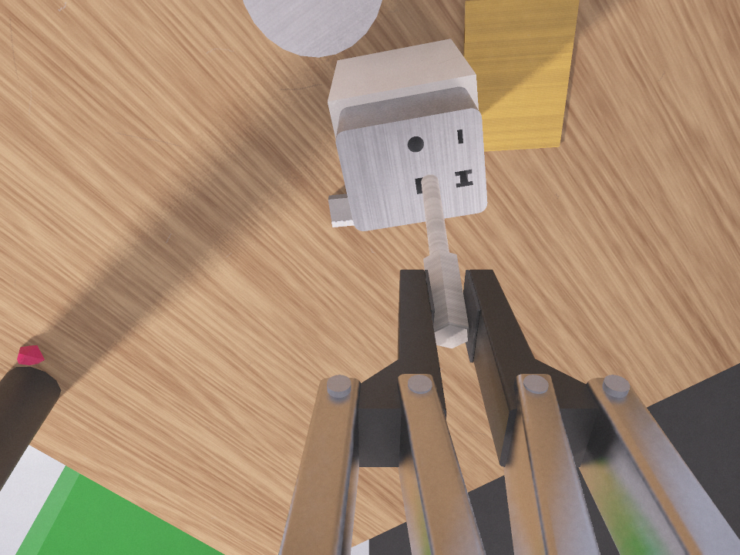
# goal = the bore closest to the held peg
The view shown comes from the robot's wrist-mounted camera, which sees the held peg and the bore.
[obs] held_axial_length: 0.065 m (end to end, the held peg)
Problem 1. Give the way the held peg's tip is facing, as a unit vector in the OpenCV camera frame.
[0.00, -0.72, 0.69]

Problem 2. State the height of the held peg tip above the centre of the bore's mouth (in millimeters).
31.0 mm

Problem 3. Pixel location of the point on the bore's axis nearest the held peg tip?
[422, 176]

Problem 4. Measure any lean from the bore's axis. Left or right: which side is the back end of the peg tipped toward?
Left

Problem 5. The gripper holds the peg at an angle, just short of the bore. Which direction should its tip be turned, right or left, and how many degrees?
Left, 3.1 degrees

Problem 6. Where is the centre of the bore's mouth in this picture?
[415, 144]

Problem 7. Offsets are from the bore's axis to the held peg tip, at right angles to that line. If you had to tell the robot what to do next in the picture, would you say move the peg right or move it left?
I'd say move it left.

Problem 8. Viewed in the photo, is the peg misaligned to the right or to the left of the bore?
Right

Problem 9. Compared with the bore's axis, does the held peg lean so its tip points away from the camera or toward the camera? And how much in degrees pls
toward, 12.5 degrees

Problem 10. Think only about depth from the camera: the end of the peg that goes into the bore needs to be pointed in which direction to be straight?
Away from the camera

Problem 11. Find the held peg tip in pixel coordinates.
[429, 181]

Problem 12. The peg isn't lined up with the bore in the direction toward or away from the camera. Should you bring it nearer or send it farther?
Nearer

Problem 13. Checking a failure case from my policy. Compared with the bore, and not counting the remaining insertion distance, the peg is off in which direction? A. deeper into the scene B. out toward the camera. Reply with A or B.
A

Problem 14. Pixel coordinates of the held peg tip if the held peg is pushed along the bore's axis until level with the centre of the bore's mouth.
[422, 148]

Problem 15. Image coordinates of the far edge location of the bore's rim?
[417, 152]

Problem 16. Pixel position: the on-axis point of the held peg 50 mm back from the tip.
[444, 293]
